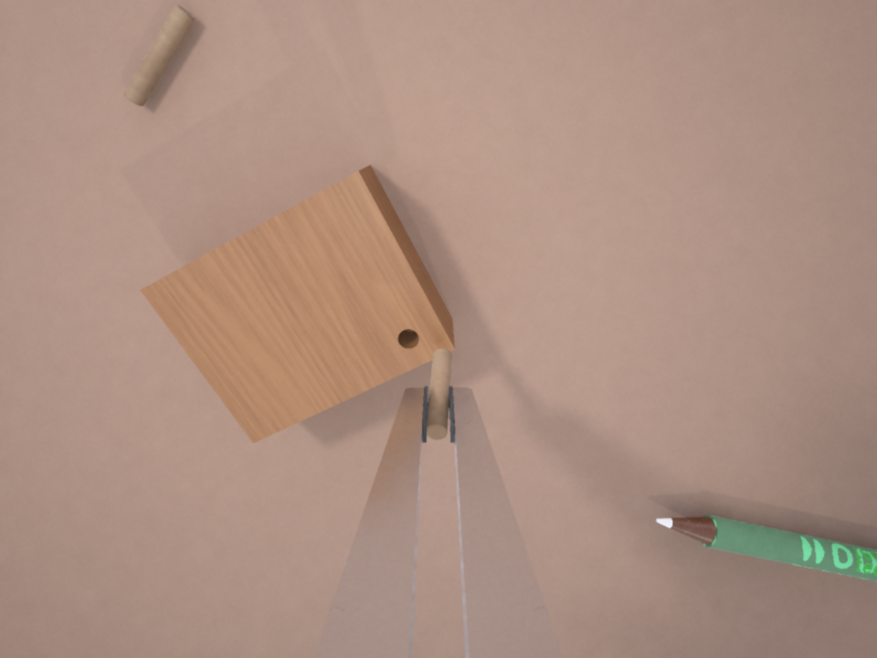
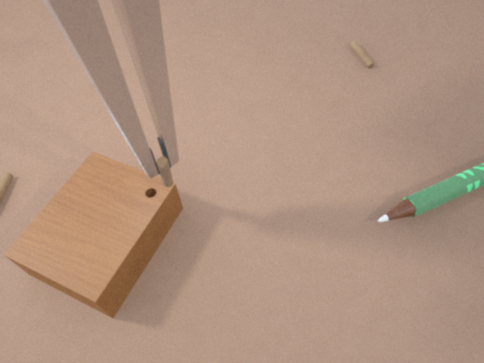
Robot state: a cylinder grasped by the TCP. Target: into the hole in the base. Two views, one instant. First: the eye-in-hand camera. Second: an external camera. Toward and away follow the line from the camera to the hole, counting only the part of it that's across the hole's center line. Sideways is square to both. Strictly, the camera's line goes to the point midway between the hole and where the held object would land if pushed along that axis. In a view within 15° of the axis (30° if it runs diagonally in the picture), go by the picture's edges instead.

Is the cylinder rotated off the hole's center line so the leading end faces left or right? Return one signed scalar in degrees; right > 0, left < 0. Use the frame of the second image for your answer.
-1
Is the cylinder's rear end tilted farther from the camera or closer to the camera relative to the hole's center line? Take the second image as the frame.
closer
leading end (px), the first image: [442, 355]
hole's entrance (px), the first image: [408, 339]
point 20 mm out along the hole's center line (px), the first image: [404, 369]
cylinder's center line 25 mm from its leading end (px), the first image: [436, 423]
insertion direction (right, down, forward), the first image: [0.00, -0.35, 0.94]
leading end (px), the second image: [168, 182]
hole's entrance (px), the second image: [150, 192]
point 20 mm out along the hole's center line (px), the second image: [141, 169]
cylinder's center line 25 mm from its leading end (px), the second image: [163, 164]
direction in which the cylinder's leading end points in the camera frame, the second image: [-0.09, 0.34, 0.93]
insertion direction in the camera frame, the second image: [0.04, 0.58, 0.82]
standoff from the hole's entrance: 4.0 mm
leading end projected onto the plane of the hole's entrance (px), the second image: [169, 186]
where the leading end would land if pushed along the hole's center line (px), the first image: [442, 349]
